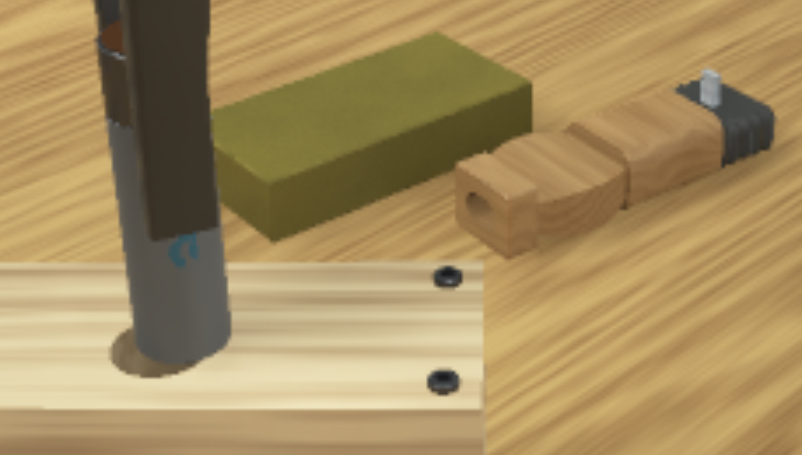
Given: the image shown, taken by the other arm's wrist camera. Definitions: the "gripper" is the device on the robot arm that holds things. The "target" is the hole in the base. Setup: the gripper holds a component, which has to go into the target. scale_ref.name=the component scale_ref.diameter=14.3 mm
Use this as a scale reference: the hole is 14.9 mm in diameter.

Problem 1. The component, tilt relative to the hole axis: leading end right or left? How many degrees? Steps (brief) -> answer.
Leading end at [183, 337]
10 mm back along its center line: [177, 281]
If it were straight, that would be at [177, 281]
The difference has a component of 0.0 px right
At about 6.95 px/mm, that's 0.0 / 6.95 = 0.0 mm
Its top leans asin(0.0 / 10) = 0° that way
Final answer: 0°
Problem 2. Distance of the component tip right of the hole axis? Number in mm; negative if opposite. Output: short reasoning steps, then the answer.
Leading end at [183, 337], hole at [160, 347]
Gap along the axis ≈ 0.7 mm
Pushed straight in, it lands at [184, 341]
Its miss has a component of 24.9 px right
Scale that way ≈ 6.83 px/mm
Offset = 24.9 / 6.83 = 3.6 mm
Final answer: +3.6
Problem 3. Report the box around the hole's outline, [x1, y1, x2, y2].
[109, 318, 210, 377]
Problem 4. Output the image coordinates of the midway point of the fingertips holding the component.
[166, 191]
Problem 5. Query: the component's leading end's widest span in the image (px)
97 px
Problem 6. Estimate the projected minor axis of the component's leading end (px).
55 px
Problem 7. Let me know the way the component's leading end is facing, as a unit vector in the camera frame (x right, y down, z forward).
[0.02, 0.88, 0.48]
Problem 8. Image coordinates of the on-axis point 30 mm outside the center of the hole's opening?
[138, 172]
